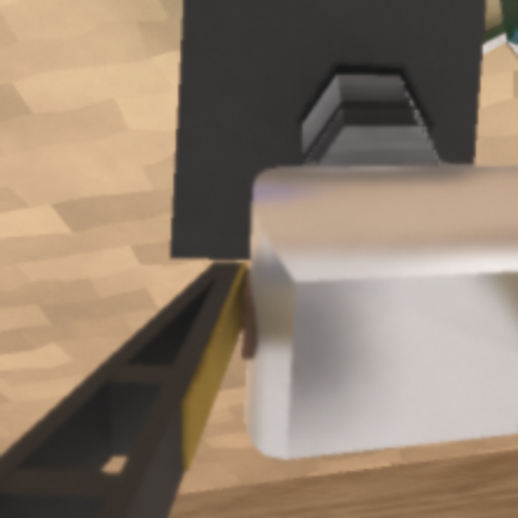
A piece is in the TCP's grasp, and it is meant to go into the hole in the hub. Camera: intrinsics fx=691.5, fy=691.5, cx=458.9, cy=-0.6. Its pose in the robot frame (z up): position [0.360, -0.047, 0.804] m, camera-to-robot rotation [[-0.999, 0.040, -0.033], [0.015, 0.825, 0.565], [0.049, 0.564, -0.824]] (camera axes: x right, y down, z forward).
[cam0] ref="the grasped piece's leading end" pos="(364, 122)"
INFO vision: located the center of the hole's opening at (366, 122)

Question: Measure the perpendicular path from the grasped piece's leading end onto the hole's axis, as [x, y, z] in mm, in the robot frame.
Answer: [-0.2, 0.5, 0.3]
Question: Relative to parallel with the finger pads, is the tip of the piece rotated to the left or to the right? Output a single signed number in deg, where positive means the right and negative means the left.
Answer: -11
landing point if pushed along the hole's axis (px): (364, 119)
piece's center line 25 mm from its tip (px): (376, 178)
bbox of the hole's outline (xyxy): [304, 65, 426, 177]
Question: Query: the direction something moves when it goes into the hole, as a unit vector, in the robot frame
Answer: [0.07, 0.52, -0.85]
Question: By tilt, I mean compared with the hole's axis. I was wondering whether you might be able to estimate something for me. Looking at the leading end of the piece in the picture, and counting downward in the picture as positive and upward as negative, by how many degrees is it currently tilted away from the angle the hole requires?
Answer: -12°
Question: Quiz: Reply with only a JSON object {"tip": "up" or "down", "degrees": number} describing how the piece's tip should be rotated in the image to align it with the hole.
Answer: {"tip": "down", "degrees": 12}
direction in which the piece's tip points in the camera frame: [-0.22, -0.26, 0.94]
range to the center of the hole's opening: 16.2 cm
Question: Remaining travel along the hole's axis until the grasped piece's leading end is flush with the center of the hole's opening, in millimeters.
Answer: Hard to tell when looking along the axis: probably 0 to 16 mm. A look from the side would settle it.
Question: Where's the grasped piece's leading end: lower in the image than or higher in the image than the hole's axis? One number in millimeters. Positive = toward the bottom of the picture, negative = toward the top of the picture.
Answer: -0.6
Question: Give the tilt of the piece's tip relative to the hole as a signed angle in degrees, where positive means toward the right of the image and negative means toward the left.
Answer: -7°
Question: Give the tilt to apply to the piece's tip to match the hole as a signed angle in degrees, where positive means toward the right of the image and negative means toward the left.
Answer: +7°
